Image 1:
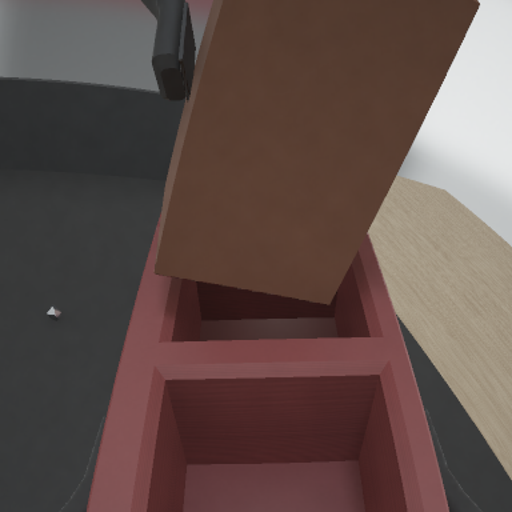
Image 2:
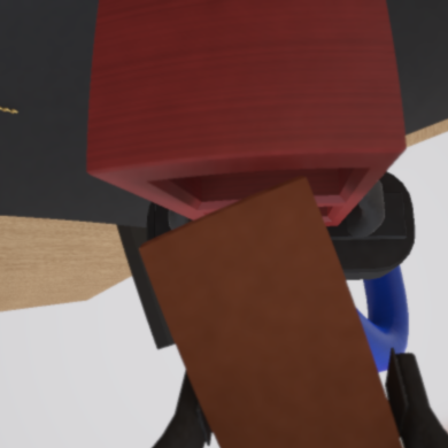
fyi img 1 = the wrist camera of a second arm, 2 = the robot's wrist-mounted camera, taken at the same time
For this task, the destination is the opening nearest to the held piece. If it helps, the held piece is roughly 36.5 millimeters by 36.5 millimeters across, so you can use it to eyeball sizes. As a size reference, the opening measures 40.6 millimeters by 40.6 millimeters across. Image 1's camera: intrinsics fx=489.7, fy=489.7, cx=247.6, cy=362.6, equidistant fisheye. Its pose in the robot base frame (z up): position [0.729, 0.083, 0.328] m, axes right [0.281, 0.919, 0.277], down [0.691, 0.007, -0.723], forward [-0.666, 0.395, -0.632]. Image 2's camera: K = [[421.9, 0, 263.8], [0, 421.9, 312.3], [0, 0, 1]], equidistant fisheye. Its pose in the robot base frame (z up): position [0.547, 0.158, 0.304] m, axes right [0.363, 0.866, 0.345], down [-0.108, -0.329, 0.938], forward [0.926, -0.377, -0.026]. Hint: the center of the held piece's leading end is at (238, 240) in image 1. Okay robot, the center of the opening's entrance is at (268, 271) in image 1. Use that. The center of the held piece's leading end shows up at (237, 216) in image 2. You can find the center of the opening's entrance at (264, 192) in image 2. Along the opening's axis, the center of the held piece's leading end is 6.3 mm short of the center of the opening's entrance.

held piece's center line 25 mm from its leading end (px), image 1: (273, 142)
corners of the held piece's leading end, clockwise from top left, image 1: (167, 190), (298, 217), (323, 304), (157, 274)
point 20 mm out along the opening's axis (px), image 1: (267, 193)
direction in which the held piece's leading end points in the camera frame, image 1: [-0.28, 0.65, 0.70]
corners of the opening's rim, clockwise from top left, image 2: (158, 182), (359, 170), (339, 201), (202, 208)
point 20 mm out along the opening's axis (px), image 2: (268, 273)
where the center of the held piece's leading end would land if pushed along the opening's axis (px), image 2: (236, 190)
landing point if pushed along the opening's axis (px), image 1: (240, 263)

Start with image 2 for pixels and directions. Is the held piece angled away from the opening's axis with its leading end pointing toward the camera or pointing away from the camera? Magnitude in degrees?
2 degrees away

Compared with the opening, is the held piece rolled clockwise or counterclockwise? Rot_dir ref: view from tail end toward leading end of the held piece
counterclockwise

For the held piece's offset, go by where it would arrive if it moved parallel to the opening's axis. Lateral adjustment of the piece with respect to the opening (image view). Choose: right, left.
Right

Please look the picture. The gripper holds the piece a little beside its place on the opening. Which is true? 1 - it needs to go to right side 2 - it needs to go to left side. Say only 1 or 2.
1

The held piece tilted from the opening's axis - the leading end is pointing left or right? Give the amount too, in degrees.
19 degrees left

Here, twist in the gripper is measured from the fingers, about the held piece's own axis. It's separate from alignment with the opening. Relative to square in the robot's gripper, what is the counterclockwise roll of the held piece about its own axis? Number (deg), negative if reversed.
5

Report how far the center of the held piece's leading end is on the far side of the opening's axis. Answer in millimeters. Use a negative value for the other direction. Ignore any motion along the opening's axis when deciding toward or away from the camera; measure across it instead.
-3.0

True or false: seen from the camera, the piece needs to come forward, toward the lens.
False
